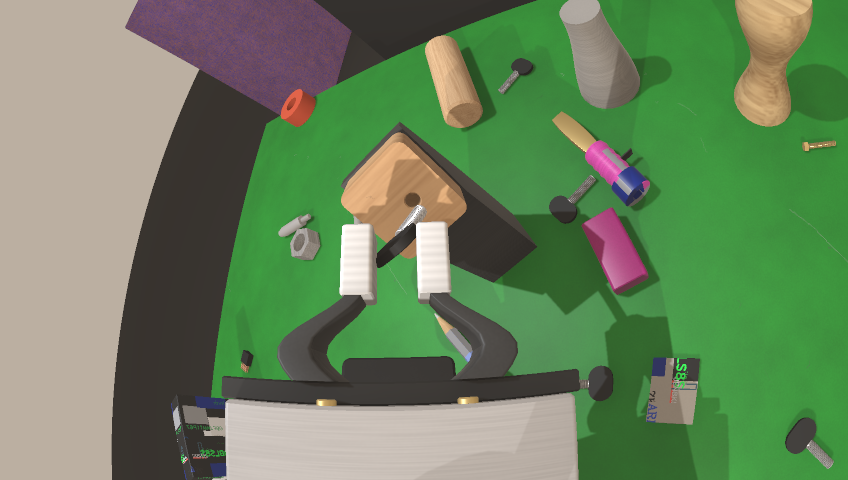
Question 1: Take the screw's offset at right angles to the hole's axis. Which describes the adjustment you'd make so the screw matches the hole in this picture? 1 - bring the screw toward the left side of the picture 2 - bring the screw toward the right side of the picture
1
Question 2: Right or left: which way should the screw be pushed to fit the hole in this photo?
It should be pushed to the left.
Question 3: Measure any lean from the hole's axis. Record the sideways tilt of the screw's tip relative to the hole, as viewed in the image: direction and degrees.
Right, 19°
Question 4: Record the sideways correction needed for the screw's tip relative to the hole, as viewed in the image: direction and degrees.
Left, 19°
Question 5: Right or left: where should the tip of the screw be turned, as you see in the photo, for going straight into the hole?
left
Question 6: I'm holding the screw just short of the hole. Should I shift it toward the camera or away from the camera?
I should shift it toward the camera.
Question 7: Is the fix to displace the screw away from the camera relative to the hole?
No
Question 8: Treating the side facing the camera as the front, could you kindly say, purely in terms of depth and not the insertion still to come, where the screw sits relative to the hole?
Behind it
